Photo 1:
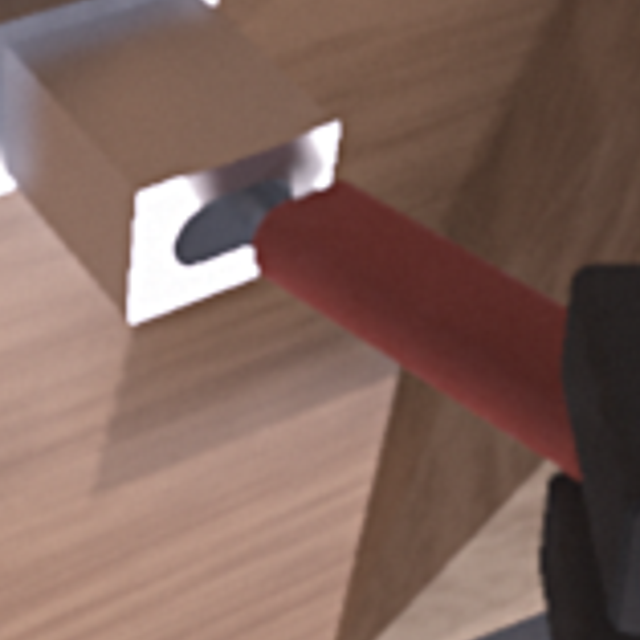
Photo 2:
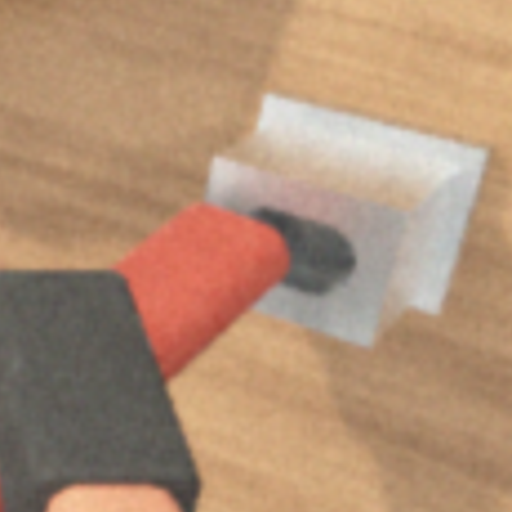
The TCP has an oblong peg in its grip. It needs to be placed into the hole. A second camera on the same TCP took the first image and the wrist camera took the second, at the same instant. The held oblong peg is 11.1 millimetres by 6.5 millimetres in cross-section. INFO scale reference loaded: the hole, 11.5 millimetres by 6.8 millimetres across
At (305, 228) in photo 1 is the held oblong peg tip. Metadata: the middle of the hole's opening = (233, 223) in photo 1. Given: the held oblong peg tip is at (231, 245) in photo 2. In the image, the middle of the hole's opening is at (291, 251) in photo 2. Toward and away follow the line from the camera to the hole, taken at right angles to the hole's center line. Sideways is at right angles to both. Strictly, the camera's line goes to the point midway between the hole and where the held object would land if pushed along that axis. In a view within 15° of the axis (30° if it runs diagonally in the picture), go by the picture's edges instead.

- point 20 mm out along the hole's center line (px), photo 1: (389, 391)
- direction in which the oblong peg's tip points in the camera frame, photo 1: [-0.66, -0.42, 0.63]
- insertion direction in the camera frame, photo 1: [-0.57, -0.61, 0.55]
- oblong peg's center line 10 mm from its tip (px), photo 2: (178, 290)
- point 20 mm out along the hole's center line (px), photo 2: (217, 311)
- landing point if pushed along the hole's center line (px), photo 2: (242, 237)
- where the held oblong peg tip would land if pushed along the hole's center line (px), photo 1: (282, 204)
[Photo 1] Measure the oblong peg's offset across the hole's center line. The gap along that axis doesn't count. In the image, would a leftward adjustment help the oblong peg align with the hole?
Yes
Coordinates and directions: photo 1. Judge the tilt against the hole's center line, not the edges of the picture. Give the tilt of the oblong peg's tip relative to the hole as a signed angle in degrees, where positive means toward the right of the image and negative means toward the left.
-11.3°
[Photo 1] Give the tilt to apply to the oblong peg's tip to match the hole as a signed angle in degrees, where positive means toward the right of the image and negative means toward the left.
+11.3°
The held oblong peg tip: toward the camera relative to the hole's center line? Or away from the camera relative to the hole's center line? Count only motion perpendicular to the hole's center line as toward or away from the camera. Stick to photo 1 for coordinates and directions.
away
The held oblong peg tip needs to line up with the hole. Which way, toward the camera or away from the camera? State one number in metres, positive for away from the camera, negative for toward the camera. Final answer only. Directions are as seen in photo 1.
-0.0026
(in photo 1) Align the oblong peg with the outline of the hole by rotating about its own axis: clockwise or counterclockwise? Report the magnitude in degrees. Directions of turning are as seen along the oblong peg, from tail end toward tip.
counterclockwise, 1.9°
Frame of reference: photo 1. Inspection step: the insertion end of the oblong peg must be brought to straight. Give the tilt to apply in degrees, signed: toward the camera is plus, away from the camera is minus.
5.9°
